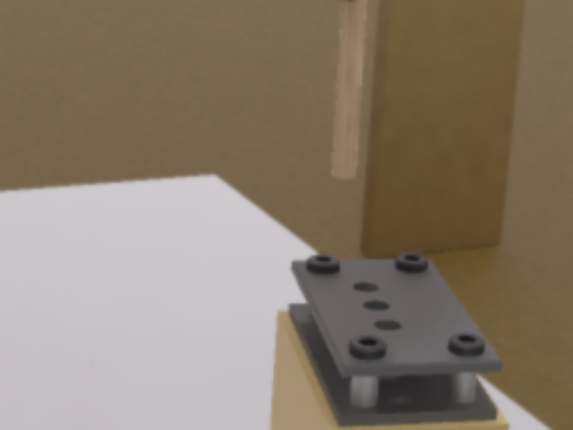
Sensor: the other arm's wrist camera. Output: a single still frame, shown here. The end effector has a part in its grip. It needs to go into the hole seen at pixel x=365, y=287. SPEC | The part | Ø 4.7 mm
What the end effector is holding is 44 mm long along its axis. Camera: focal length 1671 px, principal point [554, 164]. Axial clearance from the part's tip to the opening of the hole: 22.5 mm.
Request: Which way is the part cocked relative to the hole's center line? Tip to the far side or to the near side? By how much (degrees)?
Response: 1° to the far side
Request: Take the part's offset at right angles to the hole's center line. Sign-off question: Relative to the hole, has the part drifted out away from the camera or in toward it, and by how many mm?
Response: Out away from the camera, 2 mm
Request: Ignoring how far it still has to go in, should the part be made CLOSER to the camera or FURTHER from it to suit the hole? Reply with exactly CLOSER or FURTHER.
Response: CLOSER
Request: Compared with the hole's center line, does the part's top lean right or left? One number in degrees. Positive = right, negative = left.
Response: -1
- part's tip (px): [343, 174]
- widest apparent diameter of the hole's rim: 26 px
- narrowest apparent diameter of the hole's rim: 9 px
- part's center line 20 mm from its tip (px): [349, 77]
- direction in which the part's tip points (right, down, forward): [-0.09, 0.95, 0.30]
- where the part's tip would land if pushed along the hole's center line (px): [336, 281]
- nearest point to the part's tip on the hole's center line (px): [373, 180]
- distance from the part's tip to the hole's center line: 6 mm
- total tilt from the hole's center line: 1°
